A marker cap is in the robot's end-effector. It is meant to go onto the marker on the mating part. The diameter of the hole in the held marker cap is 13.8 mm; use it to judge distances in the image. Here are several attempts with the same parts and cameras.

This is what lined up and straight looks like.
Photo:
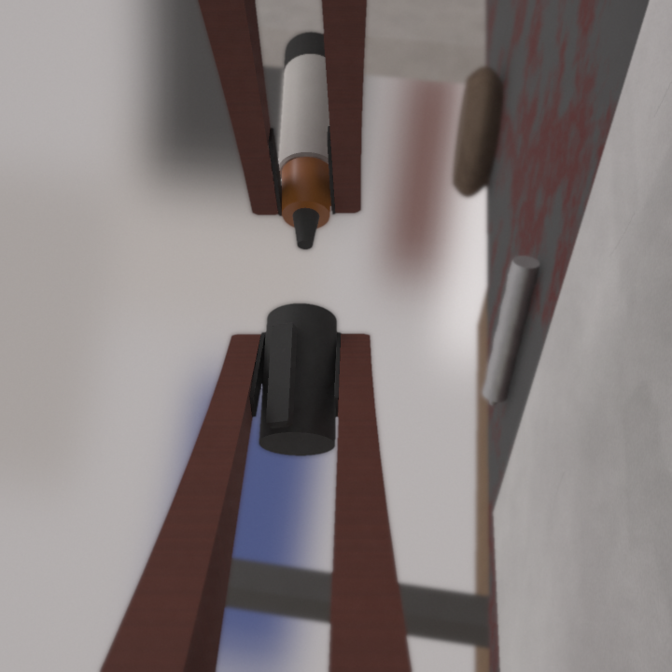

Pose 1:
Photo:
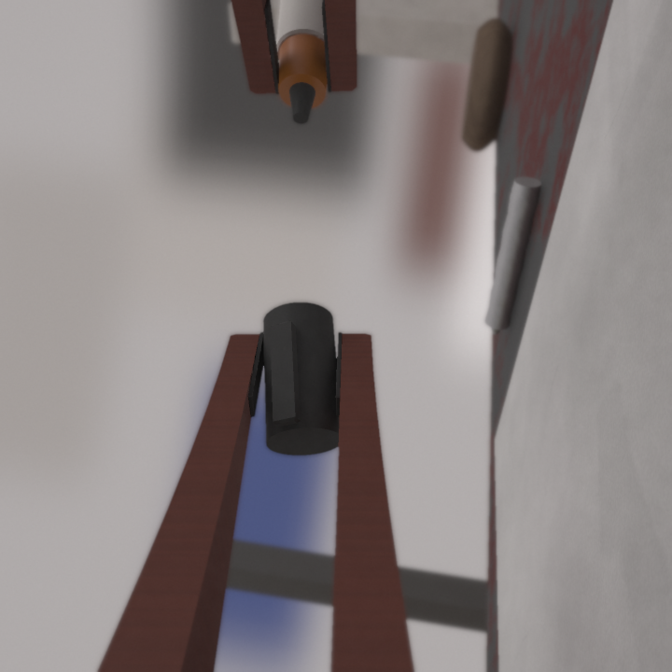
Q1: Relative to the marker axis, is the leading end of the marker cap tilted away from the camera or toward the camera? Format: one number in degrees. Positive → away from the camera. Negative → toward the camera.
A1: 3.3

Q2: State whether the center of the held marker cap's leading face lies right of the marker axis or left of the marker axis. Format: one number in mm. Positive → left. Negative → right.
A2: -2.4

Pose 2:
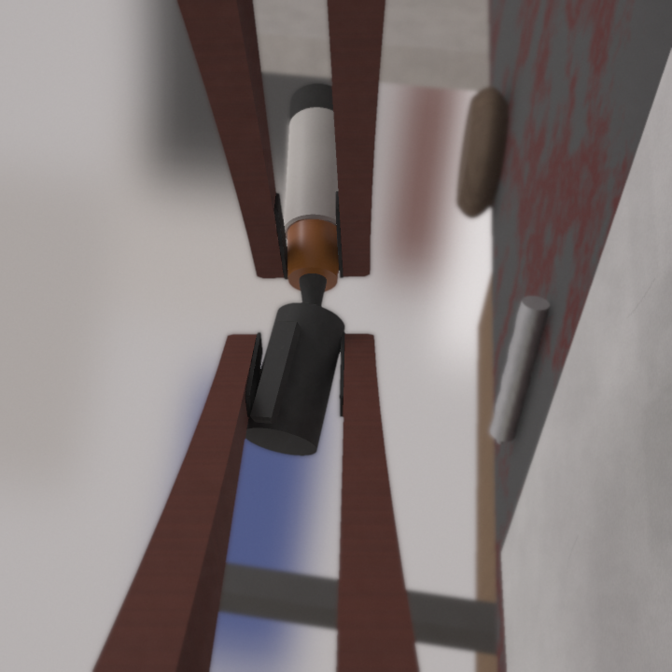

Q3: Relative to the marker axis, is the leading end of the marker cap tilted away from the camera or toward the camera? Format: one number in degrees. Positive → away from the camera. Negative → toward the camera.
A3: -0.9

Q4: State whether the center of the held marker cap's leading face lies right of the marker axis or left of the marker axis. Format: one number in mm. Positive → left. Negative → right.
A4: 0.1

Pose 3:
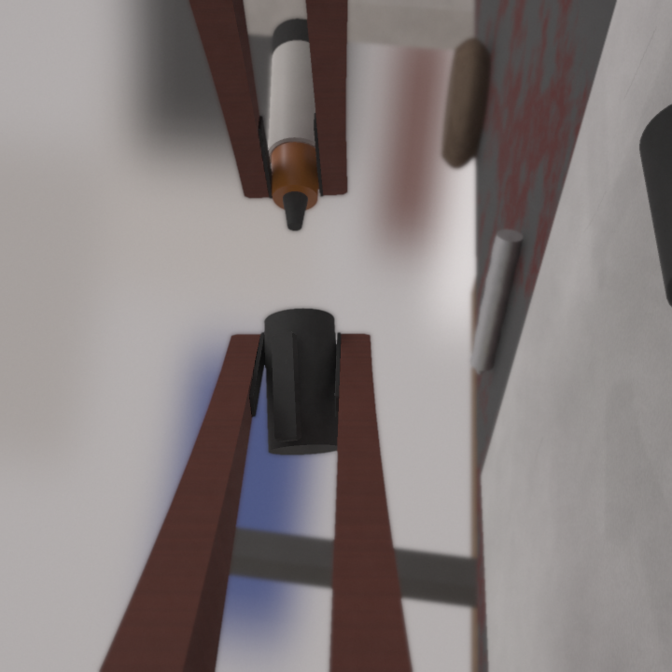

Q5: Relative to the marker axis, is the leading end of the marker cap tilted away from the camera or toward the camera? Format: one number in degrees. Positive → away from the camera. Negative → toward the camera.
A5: -7.3

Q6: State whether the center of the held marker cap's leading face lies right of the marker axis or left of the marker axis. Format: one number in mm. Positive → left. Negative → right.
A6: -1.6
